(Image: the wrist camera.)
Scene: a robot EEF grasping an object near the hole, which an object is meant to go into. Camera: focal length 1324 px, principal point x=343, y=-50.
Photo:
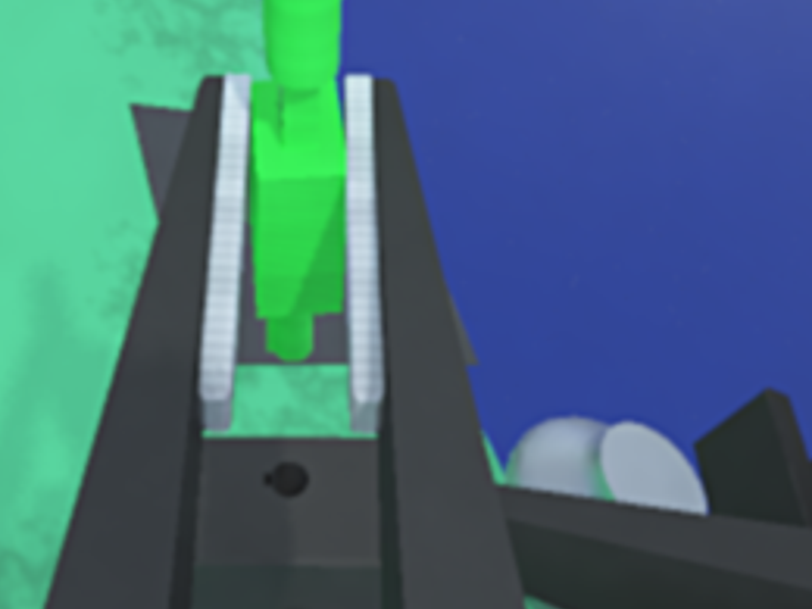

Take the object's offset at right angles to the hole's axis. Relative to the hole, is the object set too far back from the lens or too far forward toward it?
Too far forward toward the lens, 2.7 mm.
